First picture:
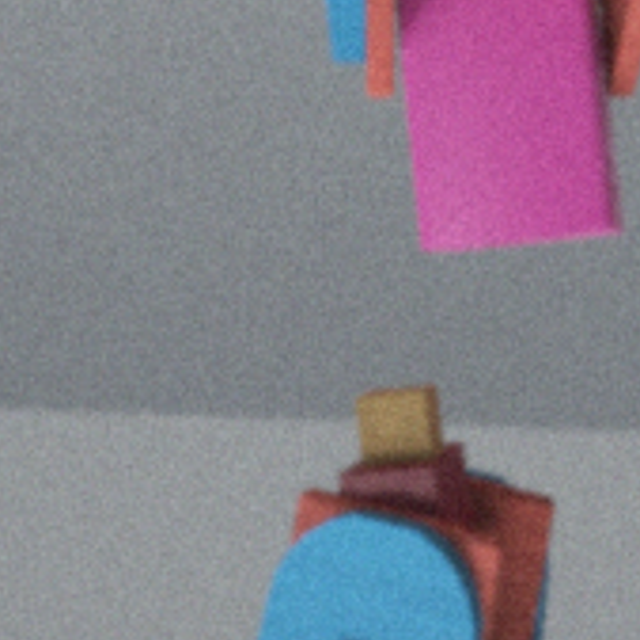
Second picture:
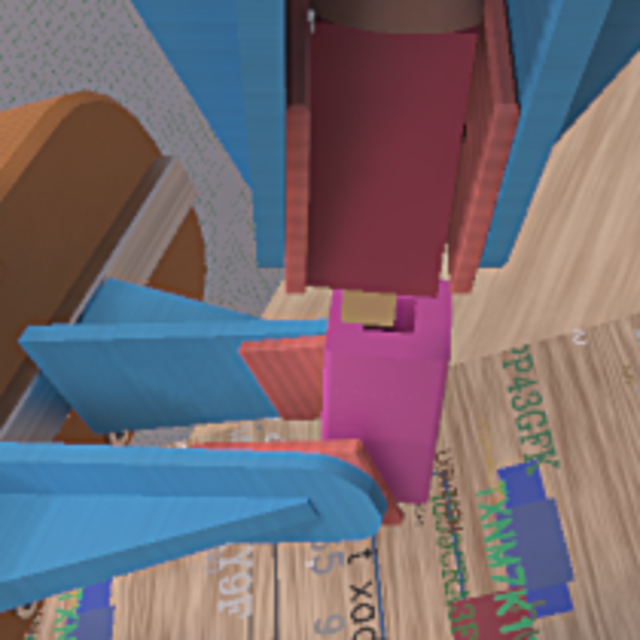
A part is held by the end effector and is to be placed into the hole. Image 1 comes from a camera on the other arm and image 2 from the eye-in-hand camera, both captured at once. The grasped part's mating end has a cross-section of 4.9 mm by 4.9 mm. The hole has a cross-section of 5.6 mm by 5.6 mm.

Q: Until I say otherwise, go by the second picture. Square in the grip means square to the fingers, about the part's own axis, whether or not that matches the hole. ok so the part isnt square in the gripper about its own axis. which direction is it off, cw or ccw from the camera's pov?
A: cw

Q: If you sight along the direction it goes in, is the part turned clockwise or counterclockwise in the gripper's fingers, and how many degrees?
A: Clockwise, 7 degrees

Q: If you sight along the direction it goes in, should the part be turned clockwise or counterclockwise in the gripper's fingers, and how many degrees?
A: Counterclockwise, 7 degrees

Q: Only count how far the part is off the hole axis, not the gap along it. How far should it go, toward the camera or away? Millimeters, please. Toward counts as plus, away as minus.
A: -10.2 mm

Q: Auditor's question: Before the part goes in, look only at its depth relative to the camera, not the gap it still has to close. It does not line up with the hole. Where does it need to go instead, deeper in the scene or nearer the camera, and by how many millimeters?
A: Deeper in the scene, 10.2 mm

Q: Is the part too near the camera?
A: Yes

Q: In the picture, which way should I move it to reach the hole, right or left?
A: right

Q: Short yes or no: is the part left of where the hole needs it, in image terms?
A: Yes
